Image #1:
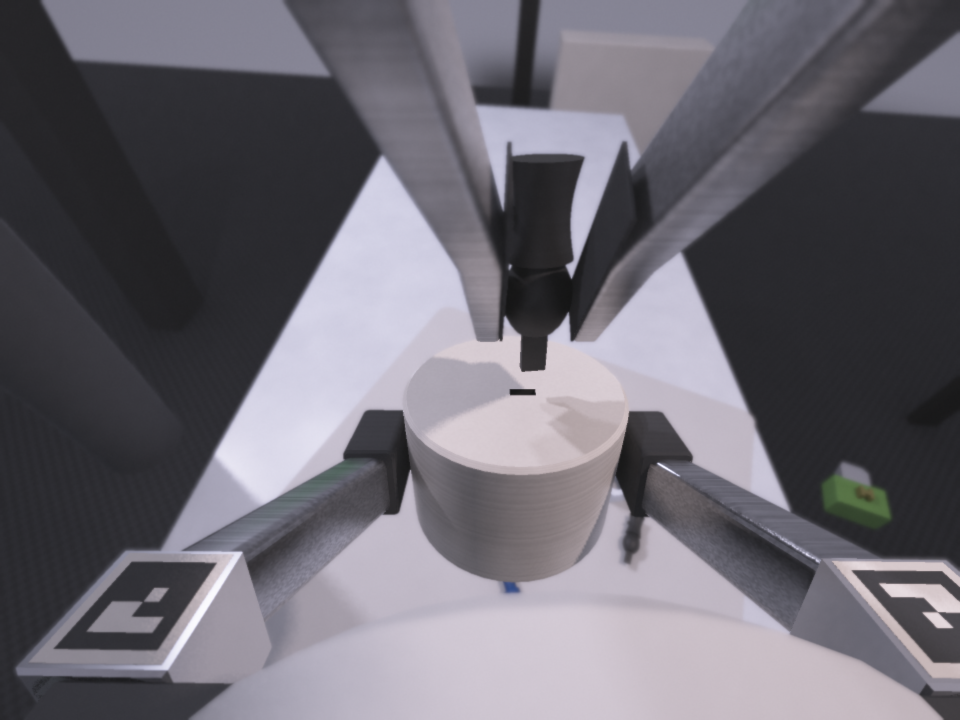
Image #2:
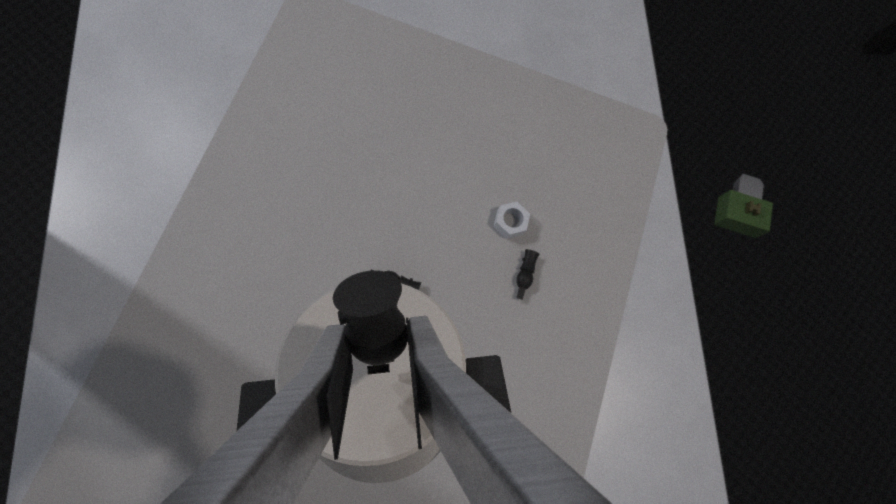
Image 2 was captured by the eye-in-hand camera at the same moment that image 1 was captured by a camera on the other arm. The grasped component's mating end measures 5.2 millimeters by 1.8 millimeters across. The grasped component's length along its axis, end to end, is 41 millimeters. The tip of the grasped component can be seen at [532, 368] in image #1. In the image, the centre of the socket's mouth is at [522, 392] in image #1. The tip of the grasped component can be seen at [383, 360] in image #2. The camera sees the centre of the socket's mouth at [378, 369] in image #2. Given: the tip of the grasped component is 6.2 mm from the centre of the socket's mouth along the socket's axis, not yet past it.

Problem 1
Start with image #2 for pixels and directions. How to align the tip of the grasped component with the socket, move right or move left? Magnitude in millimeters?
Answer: left, 1.8 mm
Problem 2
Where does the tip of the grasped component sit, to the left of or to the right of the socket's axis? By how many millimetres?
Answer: right, 1.8 mm
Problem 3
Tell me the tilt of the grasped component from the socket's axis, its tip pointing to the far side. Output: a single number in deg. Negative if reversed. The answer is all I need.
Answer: 1
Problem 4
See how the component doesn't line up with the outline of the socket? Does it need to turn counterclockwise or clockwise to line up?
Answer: clockwise
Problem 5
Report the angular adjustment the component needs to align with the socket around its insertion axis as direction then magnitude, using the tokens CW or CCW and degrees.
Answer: CW 8
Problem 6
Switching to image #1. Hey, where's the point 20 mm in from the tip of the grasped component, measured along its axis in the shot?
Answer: [537, 280]
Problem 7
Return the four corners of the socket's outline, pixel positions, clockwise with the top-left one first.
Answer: [509, 389], [534, 389], [535, 395], [510, 395]
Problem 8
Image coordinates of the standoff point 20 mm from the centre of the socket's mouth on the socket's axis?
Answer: [527, 309]
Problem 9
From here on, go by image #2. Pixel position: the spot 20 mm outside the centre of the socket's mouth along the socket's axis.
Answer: [371, 342]
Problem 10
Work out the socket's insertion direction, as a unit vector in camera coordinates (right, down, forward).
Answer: [-0.04, 0.50, 0.87]
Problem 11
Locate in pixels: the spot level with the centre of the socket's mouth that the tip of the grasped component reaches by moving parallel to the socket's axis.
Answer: [385, 368]
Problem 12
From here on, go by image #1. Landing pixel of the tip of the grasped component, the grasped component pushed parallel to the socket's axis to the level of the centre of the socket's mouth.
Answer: [530, 392]
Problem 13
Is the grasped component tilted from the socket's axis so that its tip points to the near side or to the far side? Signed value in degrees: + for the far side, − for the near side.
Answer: 1
